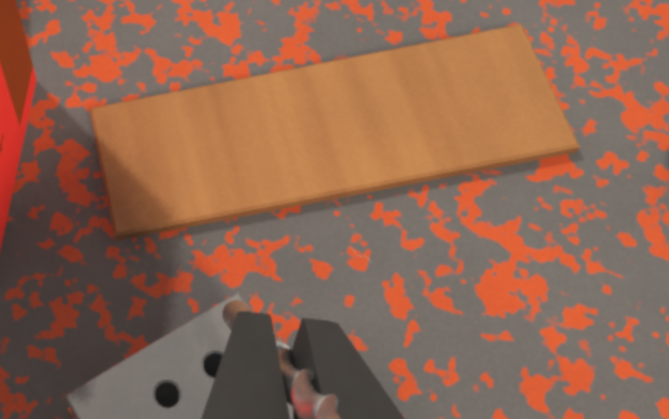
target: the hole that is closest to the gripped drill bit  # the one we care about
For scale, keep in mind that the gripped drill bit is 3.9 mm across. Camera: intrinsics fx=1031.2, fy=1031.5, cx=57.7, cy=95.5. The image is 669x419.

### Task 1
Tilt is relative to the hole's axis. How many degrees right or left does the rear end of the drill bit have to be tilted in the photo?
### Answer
2° left.
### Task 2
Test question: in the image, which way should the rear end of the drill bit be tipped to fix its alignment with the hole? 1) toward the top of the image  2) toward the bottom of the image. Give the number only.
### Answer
1
